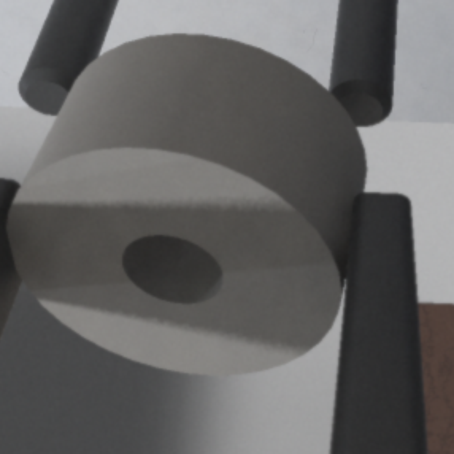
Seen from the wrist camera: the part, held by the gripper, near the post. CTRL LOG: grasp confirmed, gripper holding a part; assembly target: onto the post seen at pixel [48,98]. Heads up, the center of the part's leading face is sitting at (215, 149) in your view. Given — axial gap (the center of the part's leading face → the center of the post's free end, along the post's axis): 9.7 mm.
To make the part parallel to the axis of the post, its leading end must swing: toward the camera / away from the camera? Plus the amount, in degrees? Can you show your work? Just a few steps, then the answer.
If it were straight, the part would be seen about 47° from end-on
It's seen about 49° from end-on
Its tail end leans 49 - 47 = 2° away from the camera, so its leading end points toward the camera
Final answer: away, 2°

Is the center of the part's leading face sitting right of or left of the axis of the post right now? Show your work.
Leading end at (215, 149), post at (48, 98)
Gap along the axis ≈ 9.7 mm
Pushed straight on, it lands at (226, 97)
Its miss has a component of 170.5 px right
Scale that way ≈ 7.35 px/mm
Offset = 170.5 / 7.35 = 23.2 mm
Final answer: right

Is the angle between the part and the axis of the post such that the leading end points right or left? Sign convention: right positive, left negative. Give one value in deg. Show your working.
Leading end at (215, 149)
10 mm back along its center line: (194, 209)
If it were straight, that would be at (202, 209)
The difference has a component of 8.0 px left
At about 8.09 px/mm, that's 8.0 / 8.09 = 1.0 mm
Its tail end leans asin(1.0 / 10) = 6° that way, so its leading end points right
Final answer: +6

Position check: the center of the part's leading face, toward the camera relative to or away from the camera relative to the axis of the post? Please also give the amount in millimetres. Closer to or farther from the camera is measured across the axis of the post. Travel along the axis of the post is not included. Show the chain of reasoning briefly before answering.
Leading end at (215, 149), post at (48, 98)
Gap along the axis ≈ 9.7 mm
Pushed straight on, it lands at (226, 97)
Its miss has a component of 46.5 px toward the camera
Scale that way ≈ 5.19 px/mm
Offset = 46.5 / 5.19 = 9.0 mm
Final answer: toward, 9.0 mm

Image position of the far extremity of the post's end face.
(44, 114)

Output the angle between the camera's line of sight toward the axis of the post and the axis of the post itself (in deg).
47°
